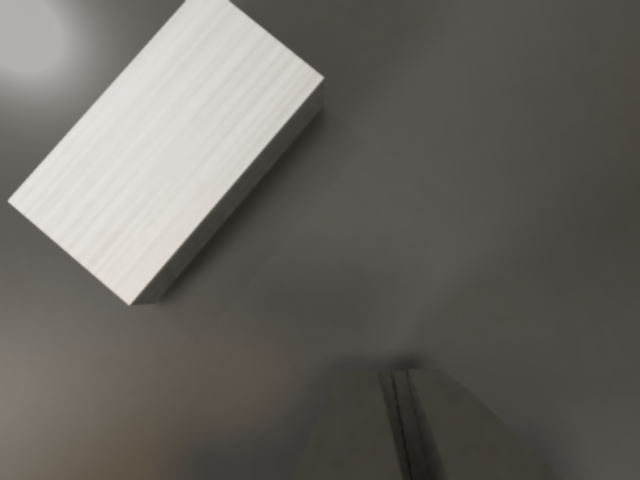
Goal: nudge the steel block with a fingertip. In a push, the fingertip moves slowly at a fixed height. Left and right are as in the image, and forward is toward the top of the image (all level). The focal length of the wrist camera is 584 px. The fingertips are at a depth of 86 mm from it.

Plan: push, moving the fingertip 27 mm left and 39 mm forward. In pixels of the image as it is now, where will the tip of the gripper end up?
(211, 142)

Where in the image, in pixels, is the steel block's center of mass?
(178, 149)

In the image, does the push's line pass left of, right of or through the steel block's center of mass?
Right of it

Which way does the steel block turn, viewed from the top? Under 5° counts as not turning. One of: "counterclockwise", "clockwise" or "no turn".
counterclockwise
